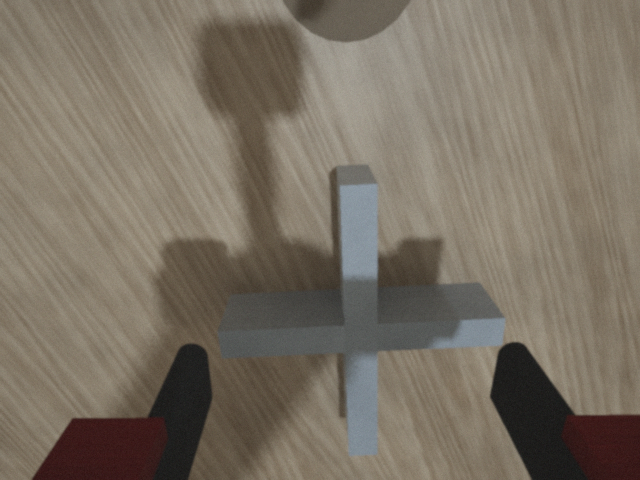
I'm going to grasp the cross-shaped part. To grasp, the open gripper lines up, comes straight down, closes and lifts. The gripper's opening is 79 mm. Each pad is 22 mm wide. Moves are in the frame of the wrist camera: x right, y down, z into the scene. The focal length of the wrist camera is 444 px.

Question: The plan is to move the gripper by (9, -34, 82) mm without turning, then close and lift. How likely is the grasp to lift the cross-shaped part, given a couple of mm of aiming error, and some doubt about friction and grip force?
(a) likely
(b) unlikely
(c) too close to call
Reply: a

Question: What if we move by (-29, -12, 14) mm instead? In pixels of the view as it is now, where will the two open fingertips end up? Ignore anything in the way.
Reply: (130, 321) and (383, 320)

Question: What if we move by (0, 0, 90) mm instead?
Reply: (256, 317) and (420, 317)

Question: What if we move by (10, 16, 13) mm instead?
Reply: (253, 414) and (508, 412)
